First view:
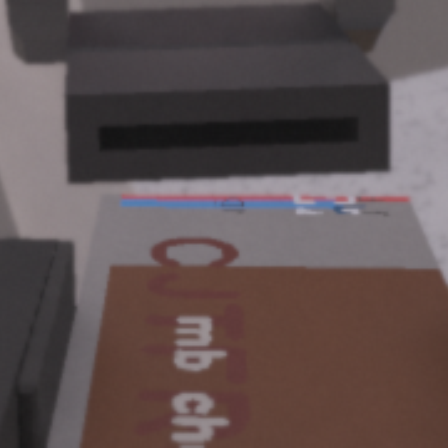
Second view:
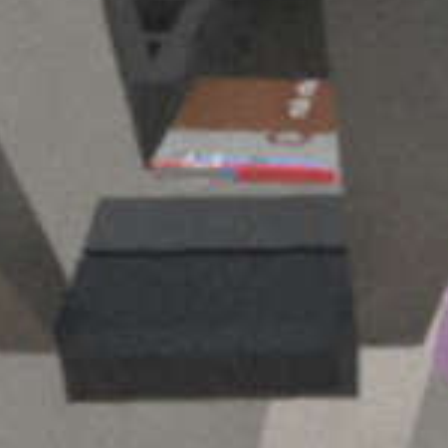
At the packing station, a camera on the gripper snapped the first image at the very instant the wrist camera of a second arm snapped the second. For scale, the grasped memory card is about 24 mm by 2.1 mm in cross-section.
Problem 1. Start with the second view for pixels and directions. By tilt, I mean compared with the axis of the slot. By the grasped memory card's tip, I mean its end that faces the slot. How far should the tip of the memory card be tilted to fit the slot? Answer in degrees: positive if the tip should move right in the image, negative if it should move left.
+6°
